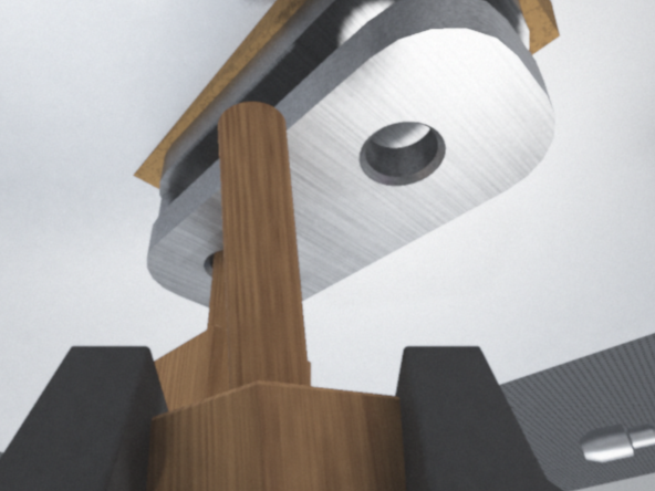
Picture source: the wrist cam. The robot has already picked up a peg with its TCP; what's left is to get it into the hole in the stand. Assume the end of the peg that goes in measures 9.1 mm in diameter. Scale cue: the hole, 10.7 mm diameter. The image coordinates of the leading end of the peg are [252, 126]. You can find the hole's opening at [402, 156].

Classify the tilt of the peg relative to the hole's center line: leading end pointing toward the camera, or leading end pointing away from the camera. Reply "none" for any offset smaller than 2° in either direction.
toward

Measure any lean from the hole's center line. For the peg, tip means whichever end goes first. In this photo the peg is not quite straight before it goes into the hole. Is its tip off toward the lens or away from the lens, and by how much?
Toward the lens, 10°
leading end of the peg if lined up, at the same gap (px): [402, 161]

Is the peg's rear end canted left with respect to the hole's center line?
no

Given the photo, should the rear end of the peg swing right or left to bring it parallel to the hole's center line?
left

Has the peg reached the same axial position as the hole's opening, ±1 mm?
yes
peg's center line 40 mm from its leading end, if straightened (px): [231, 411]
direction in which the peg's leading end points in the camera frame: [-0.10, -0.94, 0.32]

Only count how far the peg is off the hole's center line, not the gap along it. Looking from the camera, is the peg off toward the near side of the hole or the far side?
Near side

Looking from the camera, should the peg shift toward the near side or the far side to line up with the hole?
Far side
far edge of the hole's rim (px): [398, 181]
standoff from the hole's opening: 1 mm
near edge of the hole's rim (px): [405, 127]
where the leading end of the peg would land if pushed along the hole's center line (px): [252, 121]
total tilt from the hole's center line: 11°
